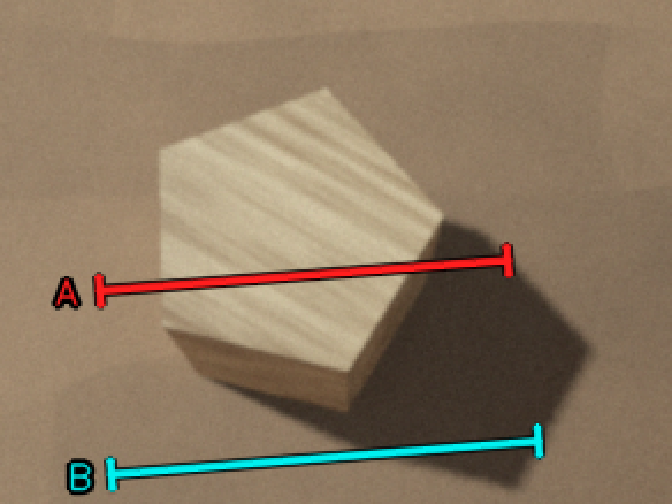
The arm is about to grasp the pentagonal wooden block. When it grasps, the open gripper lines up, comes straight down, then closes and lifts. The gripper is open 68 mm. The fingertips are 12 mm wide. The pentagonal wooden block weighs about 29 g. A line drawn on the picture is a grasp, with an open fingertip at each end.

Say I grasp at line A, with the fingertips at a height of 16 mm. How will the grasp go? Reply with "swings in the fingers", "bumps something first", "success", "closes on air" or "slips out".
success
